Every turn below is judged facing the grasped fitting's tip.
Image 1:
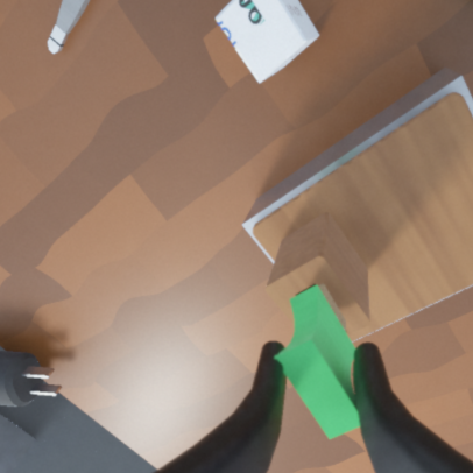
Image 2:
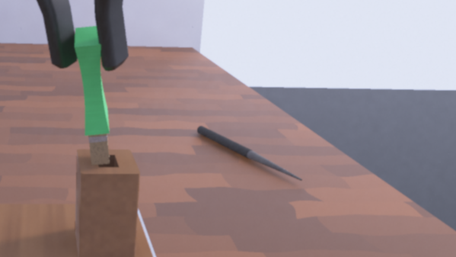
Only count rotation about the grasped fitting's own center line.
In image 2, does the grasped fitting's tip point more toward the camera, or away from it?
Away
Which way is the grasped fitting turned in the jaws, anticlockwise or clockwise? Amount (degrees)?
Clockwise, 31°
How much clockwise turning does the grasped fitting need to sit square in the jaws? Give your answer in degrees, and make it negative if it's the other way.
-31
